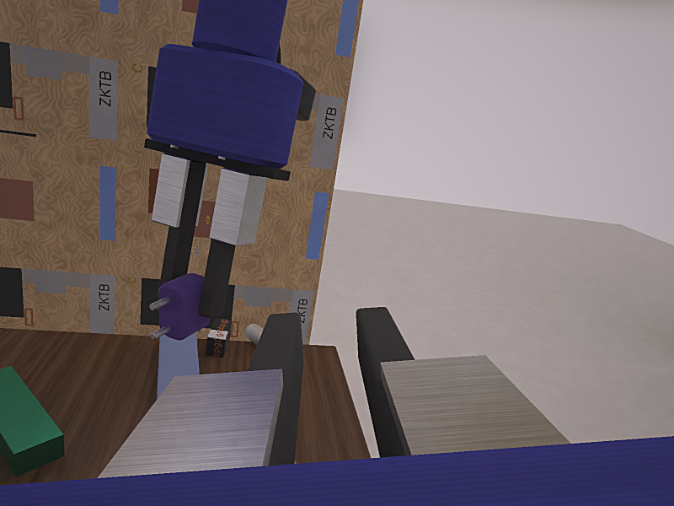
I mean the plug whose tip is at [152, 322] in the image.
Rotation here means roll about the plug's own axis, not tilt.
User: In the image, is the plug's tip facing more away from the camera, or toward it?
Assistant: Toward
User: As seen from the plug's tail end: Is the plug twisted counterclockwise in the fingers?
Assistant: No
